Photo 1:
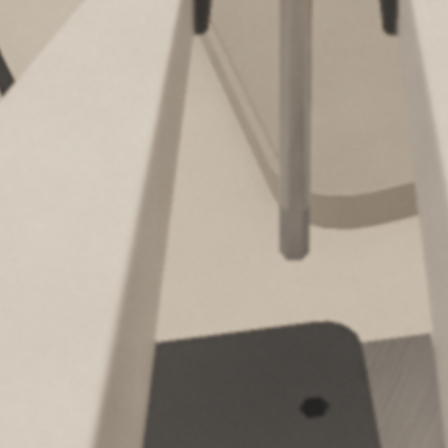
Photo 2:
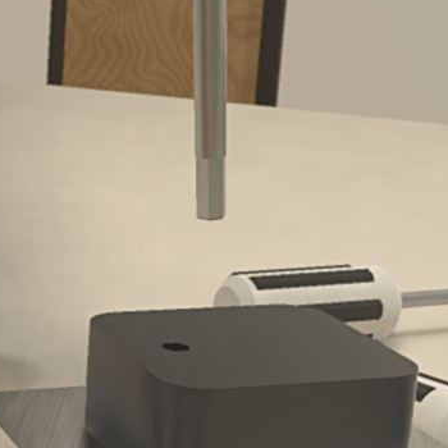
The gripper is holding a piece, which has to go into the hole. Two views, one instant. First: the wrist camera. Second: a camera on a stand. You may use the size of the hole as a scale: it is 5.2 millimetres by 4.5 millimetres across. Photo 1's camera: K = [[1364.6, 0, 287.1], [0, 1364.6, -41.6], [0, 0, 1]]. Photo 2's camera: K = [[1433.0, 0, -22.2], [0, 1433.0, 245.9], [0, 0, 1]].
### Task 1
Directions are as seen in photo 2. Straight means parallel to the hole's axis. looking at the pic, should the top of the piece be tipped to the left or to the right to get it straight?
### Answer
right
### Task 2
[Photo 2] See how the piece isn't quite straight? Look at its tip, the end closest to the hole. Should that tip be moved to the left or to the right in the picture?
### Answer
Left
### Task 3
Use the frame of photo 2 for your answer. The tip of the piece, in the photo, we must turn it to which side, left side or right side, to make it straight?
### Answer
left
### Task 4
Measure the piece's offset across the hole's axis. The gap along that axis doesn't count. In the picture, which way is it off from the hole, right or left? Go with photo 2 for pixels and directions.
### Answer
right
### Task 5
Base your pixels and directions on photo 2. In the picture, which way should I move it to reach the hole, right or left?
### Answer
left
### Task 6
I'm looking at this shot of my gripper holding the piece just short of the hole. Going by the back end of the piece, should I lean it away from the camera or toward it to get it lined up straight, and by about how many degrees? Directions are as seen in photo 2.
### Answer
Away from the camera, 3°
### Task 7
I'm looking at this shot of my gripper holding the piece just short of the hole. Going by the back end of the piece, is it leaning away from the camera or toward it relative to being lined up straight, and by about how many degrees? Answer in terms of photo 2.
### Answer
Toward the camera, 3°
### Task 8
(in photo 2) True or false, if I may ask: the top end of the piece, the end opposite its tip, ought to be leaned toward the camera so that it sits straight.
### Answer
False
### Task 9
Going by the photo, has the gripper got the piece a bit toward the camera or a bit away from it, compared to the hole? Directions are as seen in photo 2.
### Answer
A bit toward the camera, 7.8 mm.
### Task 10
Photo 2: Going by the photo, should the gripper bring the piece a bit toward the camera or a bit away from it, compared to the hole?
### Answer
A bit away from the camera, 7.8 mm.
